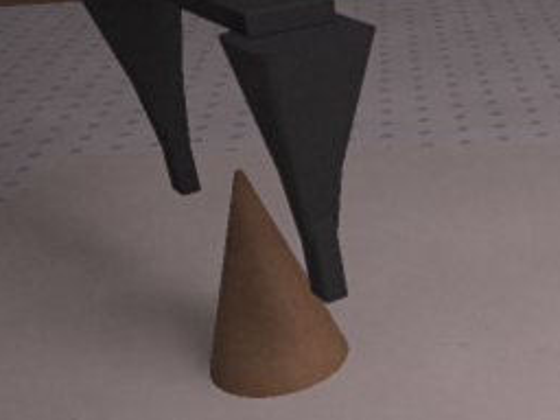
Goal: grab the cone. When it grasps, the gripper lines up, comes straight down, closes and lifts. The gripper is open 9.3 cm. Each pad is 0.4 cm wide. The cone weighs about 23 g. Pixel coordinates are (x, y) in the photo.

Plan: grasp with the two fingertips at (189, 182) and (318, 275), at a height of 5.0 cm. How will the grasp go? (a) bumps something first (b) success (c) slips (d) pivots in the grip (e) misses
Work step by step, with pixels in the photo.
Way in: clear.
The fingers overlap it by 1.8 cm from their tips.
Width at the pads: 1.3 cm
Once gripped, the pads press on it about 20° from head-on.
Weight: about 23 g
Center of mass: (269, 312), 0.1 cm horizontally from the middle of where it's gripped
The pads can hold that.
Answer: b
